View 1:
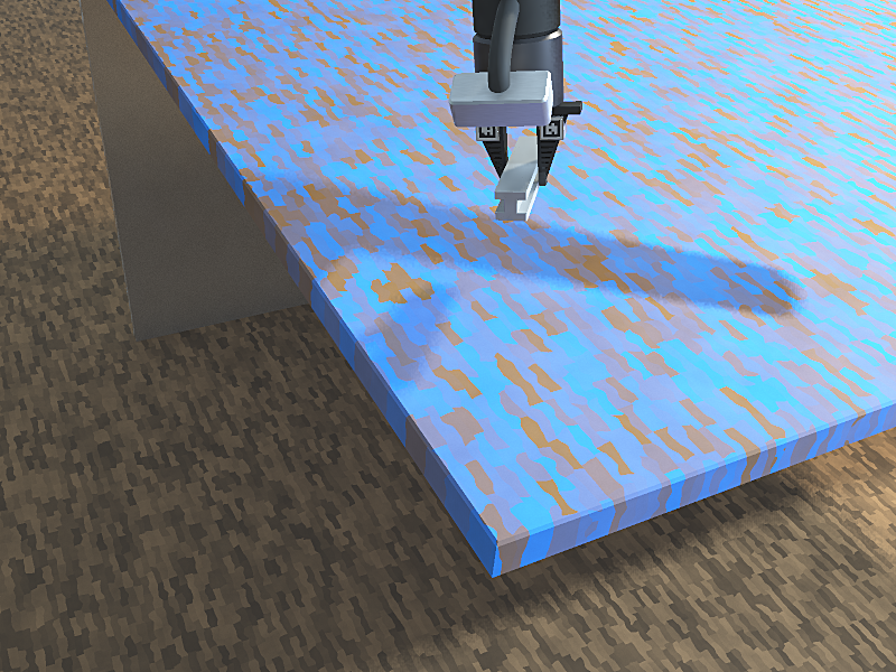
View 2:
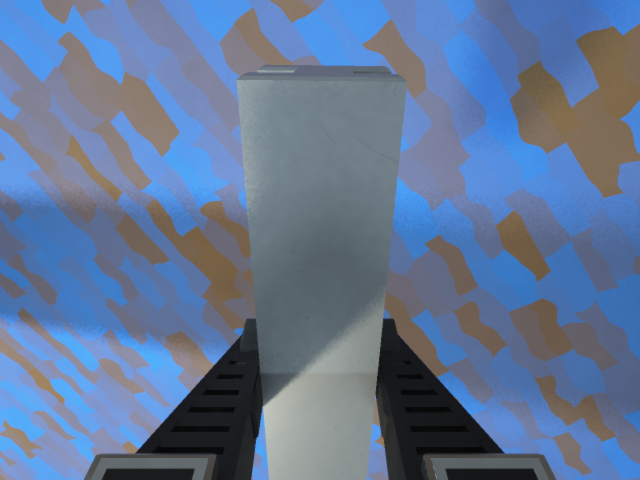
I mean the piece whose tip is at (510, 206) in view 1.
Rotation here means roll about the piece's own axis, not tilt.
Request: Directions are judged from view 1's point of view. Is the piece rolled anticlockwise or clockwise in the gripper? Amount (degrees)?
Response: Clockwise, 2°

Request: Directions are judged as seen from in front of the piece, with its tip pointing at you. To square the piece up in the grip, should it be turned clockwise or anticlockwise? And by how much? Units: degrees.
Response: Anticlockwise, 2°
